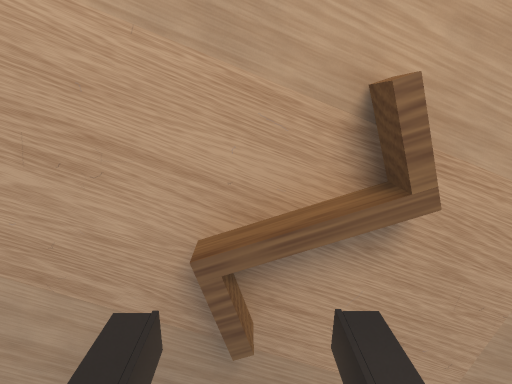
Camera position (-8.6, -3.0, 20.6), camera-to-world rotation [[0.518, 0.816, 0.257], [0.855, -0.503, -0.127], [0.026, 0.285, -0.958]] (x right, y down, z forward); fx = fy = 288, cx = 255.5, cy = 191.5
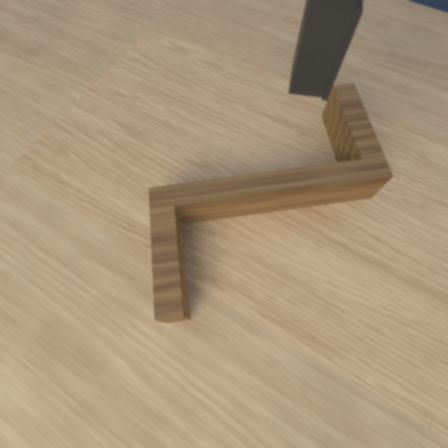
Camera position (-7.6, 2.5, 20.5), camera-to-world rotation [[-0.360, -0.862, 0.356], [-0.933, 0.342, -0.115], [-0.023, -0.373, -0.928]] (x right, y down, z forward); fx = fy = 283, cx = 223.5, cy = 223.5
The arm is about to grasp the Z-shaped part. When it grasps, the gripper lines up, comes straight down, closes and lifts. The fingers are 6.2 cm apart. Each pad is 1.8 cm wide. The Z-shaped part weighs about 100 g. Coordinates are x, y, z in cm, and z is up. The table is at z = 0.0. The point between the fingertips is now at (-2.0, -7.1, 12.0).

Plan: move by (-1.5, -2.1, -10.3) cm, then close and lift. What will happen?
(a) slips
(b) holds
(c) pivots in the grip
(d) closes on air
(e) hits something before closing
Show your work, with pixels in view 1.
Open fingertips: (167, 218) and (256, 218)
Their height above the table: 1.7 cm
Way in: a finger hits the Z-shaped part at (267, 238).
Answer: e

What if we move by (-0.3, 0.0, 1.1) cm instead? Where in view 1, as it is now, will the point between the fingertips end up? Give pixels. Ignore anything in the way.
(242, 347)

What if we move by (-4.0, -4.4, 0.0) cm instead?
(80, 305)

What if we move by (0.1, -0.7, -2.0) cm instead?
(234, 305)

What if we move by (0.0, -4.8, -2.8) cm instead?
(162, 329)

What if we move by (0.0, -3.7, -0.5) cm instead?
(168, 361)
